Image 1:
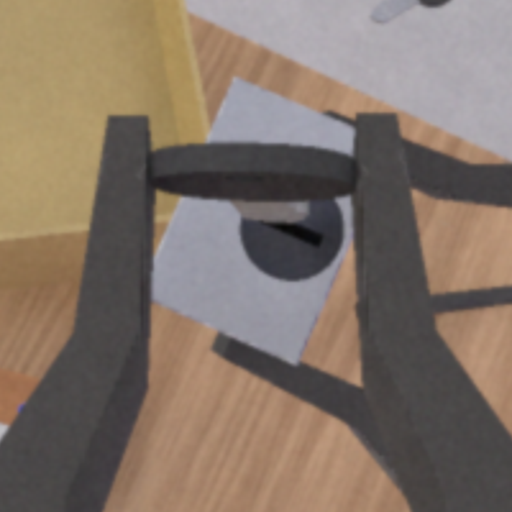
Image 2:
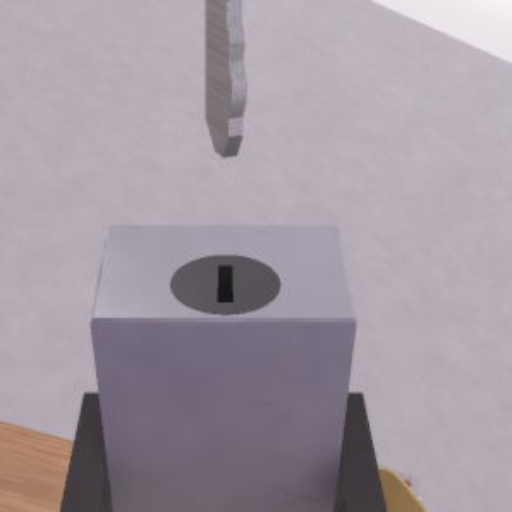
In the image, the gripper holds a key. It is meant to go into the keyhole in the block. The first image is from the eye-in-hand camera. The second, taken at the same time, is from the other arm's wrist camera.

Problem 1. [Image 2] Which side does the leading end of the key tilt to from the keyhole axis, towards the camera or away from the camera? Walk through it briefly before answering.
Leading end at (225, 153)
10 mm back along its center line: (226, 66)
If it were straight, that would be at (226, 69)
The difference has a component of 3.1 px away from the camera
At about 3.18 px/mm, that's 3.1 / 3.18 = 1.0 mm
Its rear end leans asin(1.0 / 10) = 6° that way, so its leading end points towards the camera
Answer: Towards

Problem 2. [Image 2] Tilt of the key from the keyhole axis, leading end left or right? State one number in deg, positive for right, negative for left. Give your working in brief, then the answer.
Leading end at (225, 153)
10 mm back along its center line: (226, 66)
If it were straight, that would be at (226, 69)
The difference has a component of 0.8 px right
At about 8.66 px/mm, that's 0.8 / 8.66 = 0.1 mm
Its rear end leans asin(0.1 / 10) = 1° that way, so its leading end points left
Answer: -1

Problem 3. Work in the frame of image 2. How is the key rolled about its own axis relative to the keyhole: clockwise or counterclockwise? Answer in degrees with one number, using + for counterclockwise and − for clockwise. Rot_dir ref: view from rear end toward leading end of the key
22

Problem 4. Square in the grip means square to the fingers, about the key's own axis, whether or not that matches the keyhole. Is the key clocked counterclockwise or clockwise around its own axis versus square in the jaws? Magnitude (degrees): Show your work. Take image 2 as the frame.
Across its leading end, its midline runs from (218, 154) to (232, 152)
Square in the fingers, that would run from (219, 154) to (232, 152)
So it's rolled about 2° clockwise
Answer: Clockwise, 2°

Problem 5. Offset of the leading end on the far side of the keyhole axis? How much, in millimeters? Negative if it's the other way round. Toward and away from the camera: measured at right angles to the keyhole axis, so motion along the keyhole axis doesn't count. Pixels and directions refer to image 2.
1.3

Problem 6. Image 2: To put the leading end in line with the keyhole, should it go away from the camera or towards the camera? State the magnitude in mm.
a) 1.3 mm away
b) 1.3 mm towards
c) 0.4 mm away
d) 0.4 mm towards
b
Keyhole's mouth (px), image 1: (292, 228)
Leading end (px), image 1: (282, 214)
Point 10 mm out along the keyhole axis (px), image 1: (292, 223)
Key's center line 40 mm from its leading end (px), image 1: (244, 163)
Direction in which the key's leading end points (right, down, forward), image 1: [0.11, 0.11, 0.99]
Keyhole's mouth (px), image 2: (225, 283)
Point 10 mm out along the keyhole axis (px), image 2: (225, 216)
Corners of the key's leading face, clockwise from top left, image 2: (214, 150), (228, 149), (237, 156), (223, 157)
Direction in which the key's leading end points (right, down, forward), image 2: [-0.01, 0.79, 0.61]
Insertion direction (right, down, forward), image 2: [0.00, 0.73, 0.69]
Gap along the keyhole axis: 17.7 mm
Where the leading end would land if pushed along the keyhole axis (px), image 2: (225, 278)
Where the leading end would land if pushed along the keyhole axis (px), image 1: (283, 225)

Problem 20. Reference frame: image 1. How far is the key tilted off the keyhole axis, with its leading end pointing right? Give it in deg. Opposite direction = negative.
5

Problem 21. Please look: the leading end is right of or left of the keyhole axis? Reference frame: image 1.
Left
